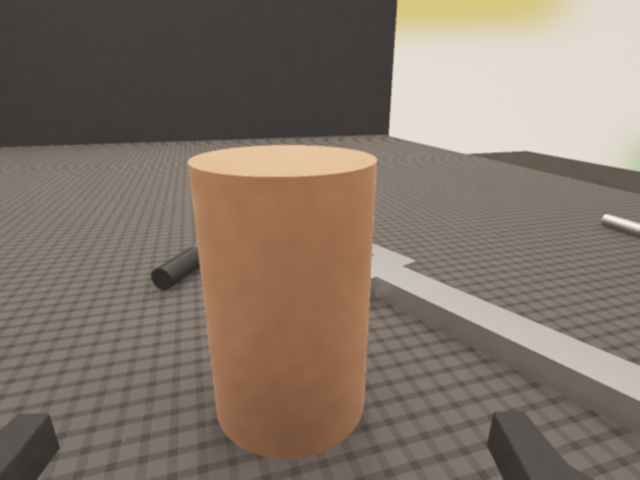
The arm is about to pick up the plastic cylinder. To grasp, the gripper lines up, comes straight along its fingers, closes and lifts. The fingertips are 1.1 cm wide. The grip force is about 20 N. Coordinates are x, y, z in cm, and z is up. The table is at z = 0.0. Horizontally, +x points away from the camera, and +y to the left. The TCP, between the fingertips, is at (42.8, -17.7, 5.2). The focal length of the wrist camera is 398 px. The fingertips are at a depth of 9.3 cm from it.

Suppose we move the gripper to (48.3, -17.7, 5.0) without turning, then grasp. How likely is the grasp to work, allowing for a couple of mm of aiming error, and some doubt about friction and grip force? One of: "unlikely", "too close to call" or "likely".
too close to call
